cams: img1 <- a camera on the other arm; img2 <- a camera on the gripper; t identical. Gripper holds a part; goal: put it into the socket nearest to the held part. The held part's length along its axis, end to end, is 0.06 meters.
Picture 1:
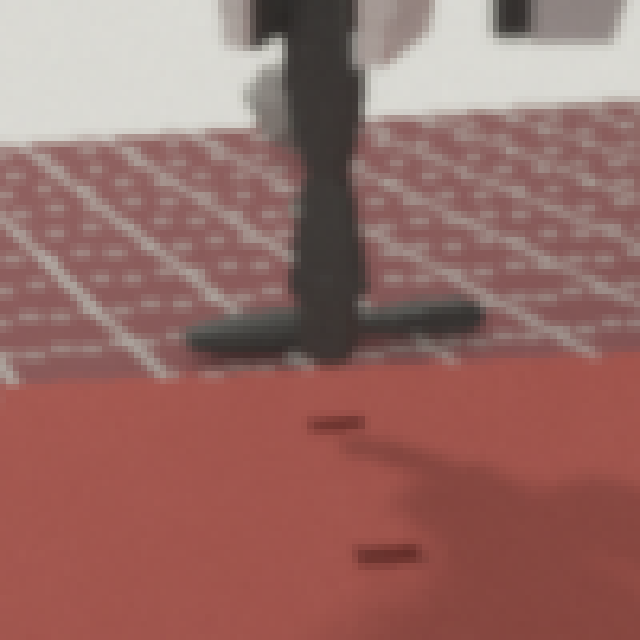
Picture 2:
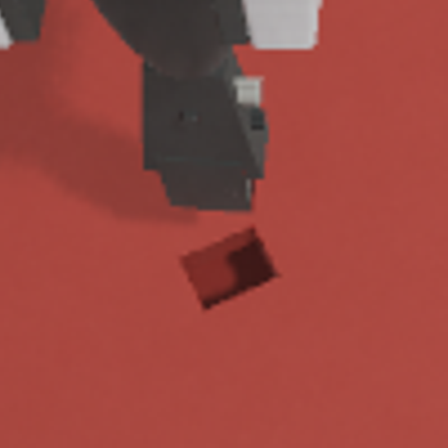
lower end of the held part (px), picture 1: [330, 364]
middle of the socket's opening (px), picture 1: [338, 423]
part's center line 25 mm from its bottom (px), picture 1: [327, 195]
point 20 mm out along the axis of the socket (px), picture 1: [335, 292]
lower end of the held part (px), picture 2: [218, 196]
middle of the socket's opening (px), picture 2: [228, 267]
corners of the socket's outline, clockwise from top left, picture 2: [178, 258], [252, 225], [279, 276], [204, 310]
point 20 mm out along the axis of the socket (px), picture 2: [208, 186]
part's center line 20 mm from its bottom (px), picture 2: [195, 100]
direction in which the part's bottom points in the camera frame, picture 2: [-0.08, 0.37, 0.93]
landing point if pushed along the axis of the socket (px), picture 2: [228, 236]
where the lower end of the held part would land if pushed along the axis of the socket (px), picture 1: [331, 430]
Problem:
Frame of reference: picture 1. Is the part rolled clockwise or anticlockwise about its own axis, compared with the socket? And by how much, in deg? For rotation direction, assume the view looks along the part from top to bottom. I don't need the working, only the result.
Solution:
31 degrees clockwise
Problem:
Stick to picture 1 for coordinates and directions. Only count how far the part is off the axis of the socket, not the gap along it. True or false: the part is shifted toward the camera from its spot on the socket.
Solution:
True
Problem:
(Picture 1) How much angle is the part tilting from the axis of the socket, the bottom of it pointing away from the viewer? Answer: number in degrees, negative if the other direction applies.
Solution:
0
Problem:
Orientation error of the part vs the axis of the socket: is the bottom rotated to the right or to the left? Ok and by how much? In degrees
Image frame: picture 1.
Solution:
0 degrees
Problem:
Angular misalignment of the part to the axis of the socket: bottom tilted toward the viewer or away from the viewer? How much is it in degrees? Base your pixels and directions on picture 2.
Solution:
0 degrees
